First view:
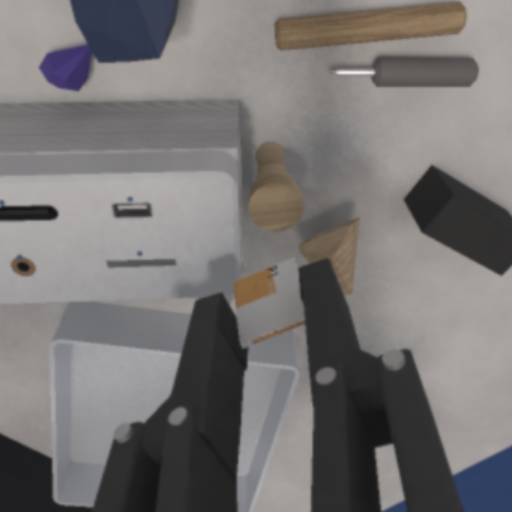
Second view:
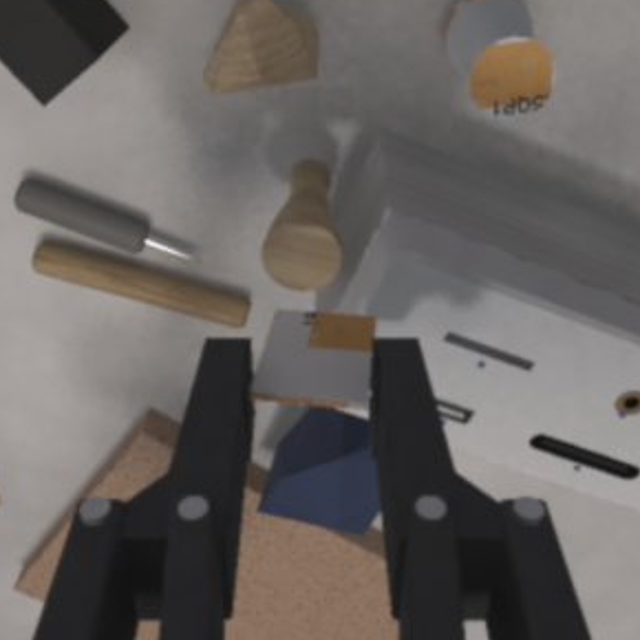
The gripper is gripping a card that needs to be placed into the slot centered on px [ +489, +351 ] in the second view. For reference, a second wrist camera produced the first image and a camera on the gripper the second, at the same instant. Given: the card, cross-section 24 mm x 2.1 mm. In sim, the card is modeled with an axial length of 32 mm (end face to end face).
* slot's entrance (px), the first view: [141, 263]
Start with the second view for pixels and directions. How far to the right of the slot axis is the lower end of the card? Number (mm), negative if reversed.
-39
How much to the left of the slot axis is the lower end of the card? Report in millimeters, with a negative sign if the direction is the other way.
39
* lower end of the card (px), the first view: [264, 271]
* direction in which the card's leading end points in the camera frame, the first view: [-0.14, -0.54, 0.83]
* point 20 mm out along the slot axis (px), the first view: [131, 297]
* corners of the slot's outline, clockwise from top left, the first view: [106, 260], [175, 258], [176, 265], [107, 267]
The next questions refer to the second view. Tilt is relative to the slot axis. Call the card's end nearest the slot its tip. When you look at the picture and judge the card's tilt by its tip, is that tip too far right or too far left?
The tip is too far right.
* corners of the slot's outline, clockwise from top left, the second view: [448, 331], [535, 362], [529, 371], [442, 340]
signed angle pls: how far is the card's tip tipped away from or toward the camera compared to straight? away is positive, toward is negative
+2°
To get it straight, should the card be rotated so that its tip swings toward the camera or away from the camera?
Toward the camera
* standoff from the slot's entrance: 9 mm
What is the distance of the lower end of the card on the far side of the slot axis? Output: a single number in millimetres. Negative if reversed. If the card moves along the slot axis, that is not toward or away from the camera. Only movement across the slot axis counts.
-22
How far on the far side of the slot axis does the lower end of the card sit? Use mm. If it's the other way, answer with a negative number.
-22
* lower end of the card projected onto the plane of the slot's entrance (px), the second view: [327, 296]
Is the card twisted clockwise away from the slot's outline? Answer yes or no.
No
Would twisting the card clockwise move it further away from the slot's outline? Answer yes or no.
No
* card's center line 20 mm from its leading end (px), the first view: [272, 307]
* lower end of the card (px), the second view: [326, 315]
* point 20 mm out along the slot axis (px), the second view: [502, 403]
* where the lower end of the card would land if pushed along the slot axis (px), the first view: [263, 257]
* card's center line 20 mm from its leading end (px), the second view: [315, 366]
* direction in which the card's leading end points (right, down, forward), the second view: [0.13, -0.52, 0.84]
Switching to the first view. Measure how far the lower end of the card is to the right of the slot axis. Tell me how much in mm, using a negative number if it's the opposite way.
44
